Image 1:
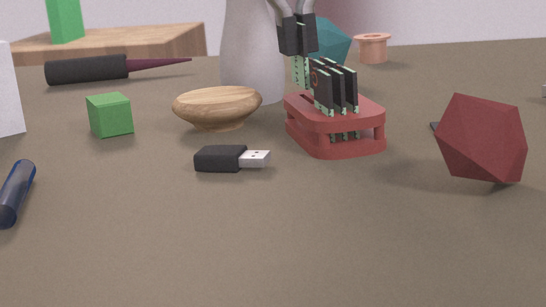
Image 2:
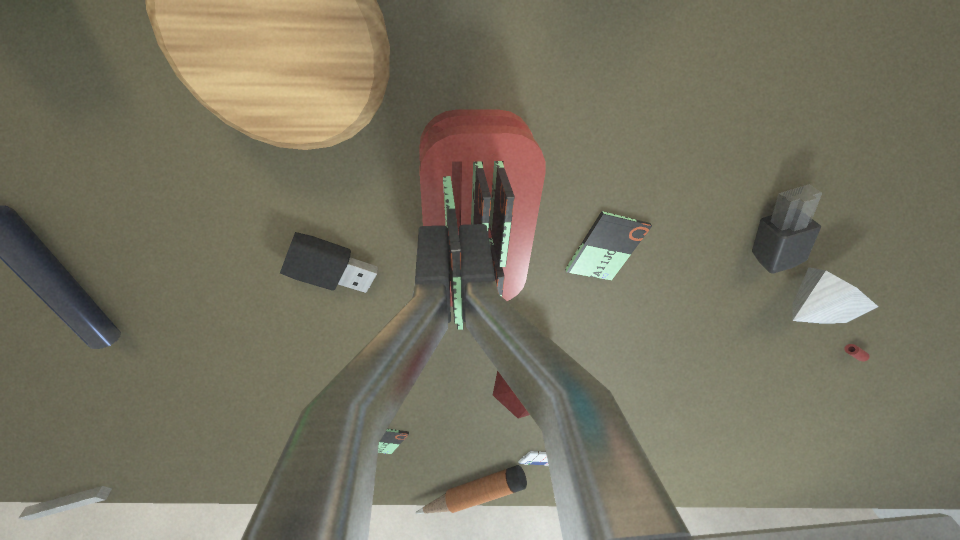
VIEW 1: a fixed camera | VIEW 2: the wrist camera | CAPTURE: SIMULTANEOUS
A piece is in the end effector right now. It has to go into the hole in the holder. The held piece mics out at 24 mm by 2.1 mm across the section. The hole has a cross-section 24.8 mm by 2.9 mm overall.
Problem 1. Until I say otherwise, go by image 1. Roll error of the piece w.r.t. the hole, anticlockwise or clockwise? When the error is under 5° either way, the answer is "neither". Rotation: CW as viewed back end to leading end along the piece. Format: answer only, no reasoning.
neither
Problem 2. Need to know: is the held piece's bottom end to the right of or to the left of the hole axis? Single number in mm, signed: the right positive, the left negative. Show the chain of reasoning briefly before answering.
Leading end at (300, 85), hole at (307, 99)
Gap along the axis ≈ 7.6 mm
Pushed straight in, it lands at (302, 99)
Its miss has a component of 5.7 px to the left
Scale that way ≈ 1.94 px/mm
Offset = 5.7 / 1.94 = 2.9 mm
=> -2.9
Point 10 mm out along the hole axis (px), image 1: (306, 80)
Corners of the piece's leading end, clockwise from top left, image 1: (292, 81), (296, 81), (310, 89), (306, 90)
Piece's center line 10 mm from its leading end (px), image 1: (299, 66)
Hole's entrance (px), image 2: (456, 198)
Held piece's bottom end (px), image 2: (448, 212)
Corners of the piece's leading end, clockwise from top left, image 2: (442, 176), (450, 175), (453, 244), (446, 245)
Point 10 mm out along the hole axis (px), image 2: (459, 217)
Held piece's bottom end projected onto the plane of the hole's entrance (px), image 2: (446, 199)
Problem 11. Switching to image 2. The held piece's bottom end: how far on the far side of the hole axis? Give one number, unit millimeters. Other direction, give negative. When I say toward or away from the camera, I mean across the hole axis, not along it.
-0.3
